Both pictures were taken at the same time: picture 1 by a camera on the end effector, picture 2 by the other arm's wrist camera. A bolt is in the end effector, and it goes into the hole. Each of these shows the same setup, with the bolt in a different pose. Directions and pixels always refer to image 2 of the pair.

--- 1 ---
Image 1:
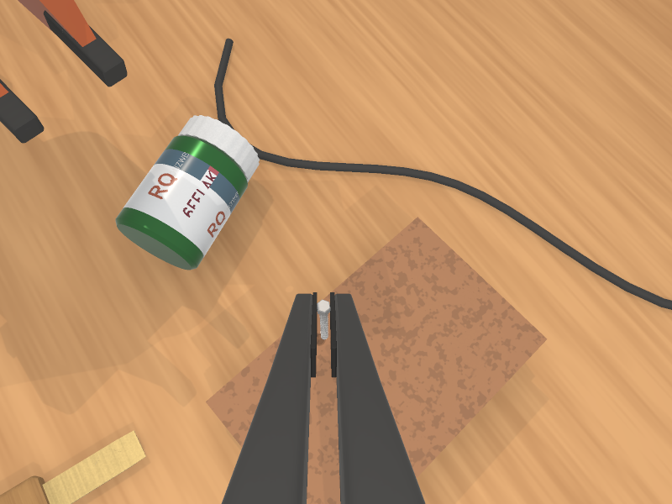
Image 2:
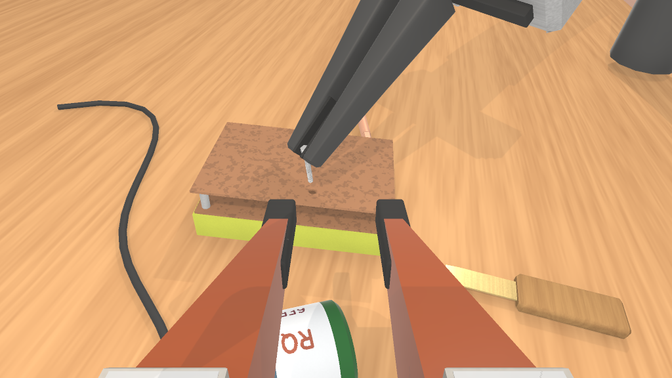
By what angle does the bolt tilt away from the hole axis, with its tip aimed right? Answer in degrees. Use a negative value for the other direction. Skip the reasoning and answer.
8
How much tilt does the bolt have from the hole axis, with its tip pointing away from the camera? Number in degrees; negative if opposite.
8
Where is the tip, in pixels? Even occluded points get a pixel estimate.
(310, 181)

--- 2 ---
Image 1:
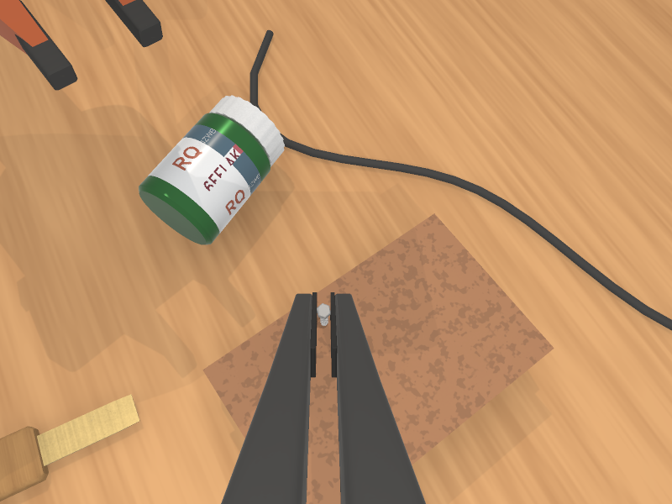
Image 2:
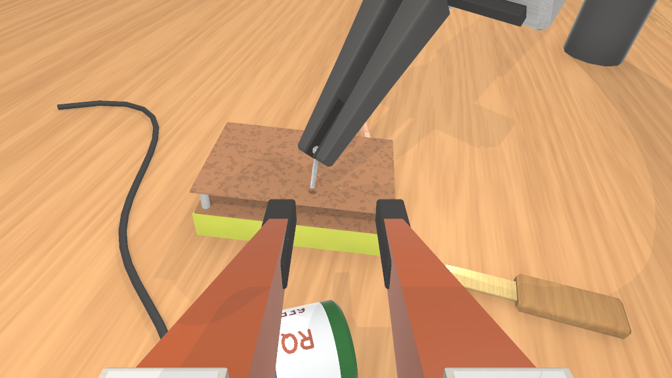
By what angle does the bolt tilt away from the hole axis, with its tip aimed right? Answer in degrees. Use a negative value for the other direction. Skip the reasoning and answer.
-4
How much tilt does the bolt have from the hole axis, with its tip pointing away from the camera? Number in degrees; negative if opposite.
-4
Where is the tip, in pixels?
(312, 187)
